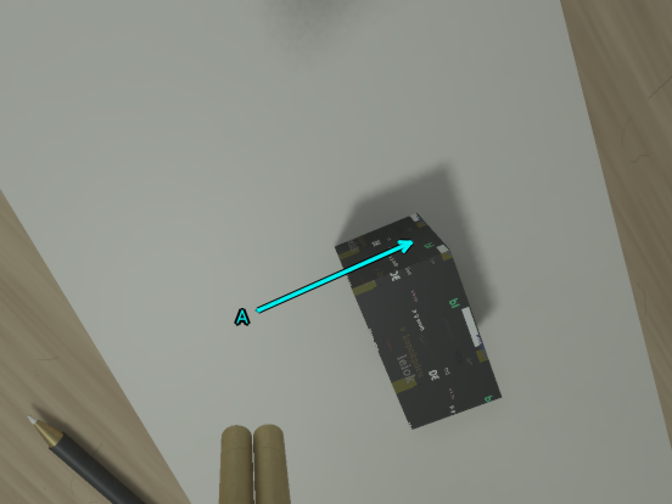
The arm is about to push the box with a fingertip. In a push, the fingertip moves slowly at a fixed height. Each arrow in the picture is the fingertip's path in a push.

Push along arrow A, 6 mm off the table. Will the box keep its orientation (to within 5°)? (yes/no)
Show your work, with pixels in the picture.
The push goes from [258, 310] to [410, 242].
In the picture, it goes mostly right.
The center of mass is at [414, 318]. Projected to the push's height, it's at [404, 301].
The push's line passes above the center of mass.
Pushing right, above the center of mass, turns it clockwise.
Answer: no
